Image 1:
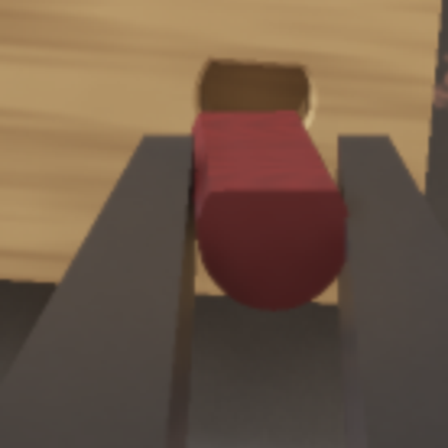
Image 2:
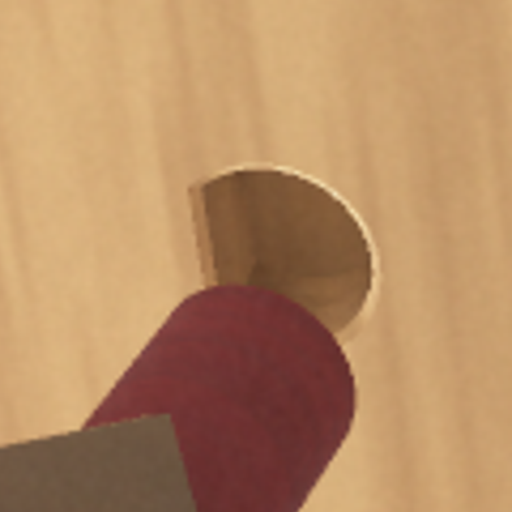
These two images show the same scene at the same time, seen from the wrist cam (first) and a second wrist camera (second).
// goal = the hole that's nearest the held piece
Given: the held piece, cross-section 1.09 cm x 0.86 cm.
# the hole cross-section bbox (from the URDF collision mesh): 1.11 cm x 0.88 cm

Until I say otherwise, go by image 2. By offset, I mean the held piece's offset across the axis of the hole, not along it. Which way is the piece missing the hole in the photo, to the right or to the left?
It's missing it to the right.
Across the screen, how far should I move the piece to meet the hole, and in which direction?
1.7 mm to the left
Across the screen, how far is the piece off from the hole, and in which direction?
1.7 mm to the right
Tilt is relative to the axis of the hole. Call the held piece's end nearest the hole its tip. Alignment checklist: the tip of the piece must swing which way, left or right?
left
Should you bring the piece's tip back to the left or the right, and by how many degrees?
The left, 7.4°
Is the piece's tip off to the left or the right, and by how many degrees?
The right, 7.4°
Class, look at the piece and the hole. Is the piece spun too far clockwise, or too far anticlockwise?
anticlockwise
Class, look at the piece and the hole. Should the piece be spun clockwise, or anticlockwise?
clockwise
